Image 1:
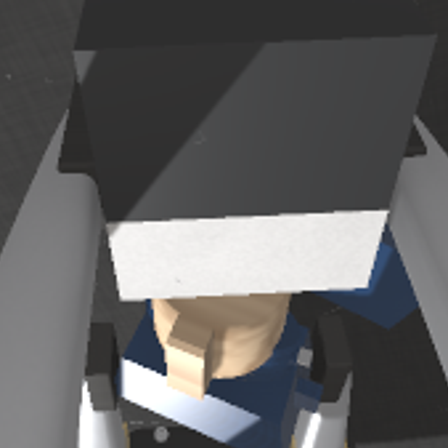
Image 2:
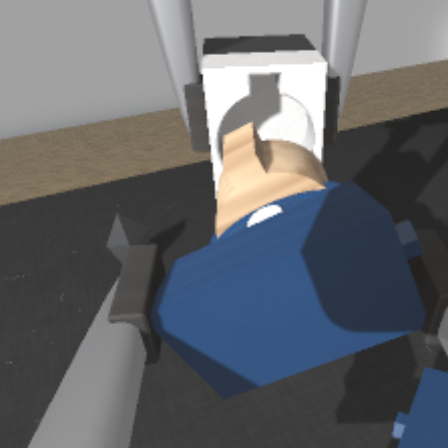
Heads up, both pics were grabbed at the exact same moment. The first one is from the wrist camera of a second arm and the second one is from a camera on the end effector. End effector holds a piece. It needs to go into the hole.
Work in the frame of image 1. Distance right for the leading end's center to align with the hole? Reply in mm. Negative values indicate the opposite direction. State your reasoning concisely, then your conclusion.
Leading end at (222, 263), hole at (230, 182)
Gap along the axis ≈ 27.1 mm
Pushed straight in, it lands at (222, 173)
Its miss has a component of 8.1 px left
Scale that way ≈ 5.51 px/mm
Offset = 8.1 / 5.51 = 1.5 mm
=> +1.5

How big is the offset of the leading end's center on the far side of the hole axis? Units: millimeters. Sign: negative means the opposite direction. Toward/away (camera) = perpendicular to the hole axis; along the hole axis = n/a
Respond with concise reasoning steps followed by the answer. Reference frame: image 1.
Image 1: leading end at (222, 263), hole at (230, 182)
Image 2: leading end at (272, 190), hole at (267, 144)
Let g be the gap along the axis, d the offset away from image 1's camera, and s the offset to the right in image 1
s ≈ -1.5 mm
In image 1 it looks 17.2 mm out along the axis: 0.69 g - 0.72 d - 0.01 s = 17.2
In image 2 it looks 12.2 mm out along the axis: 0.38 g + 0.92 d + 0.11 s = 12.2
Solving: g = 27.2 mm, d = 2.2 mm
=> +2.2

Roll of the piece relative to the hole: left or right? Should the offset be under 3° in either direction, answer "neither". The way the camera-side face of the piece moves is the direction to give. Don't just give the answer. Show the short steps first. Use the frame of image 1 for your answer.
Across its leading end, its midline runs from (160, 241) to (287, 286)
Matched to the hole, that would run from (154, 265) to (289, 261)
So it's rolled about 25° left
=> Left

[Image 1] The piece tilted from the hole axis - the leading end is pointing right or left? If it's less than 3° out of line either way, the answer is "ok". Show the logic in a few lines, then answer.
Leading end at (222, 263)
50 mm back along its center line: (215, 372)
If it were straight, that would be at (221, 377)
The difference has a component of 6.6 px left
At about 3.71 px/mm, that's 6.6 / 3.71 = 1.8 mm
Its back end leans asin(1.8 / 50) = 2° that way, so its leading end points right
=> ok

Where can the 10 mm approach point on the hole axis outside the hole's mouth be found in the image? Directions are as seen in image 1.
(229, 218)

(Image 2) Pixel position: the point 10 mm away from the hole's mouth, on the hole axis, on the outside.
(270, 157)

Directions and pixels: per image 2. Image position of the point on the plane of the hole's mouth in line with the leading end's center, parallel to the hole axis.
(263, 151)
